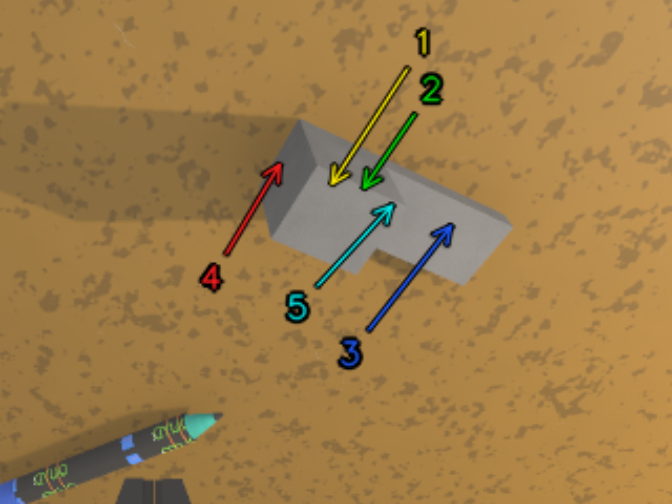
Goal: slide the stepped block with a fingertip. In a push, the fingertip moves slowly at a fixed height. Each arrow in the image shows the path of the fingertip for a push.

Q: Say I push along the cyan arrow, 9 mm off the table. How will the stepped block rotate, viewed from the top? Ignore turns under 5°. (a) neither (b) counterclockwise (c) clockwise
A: b
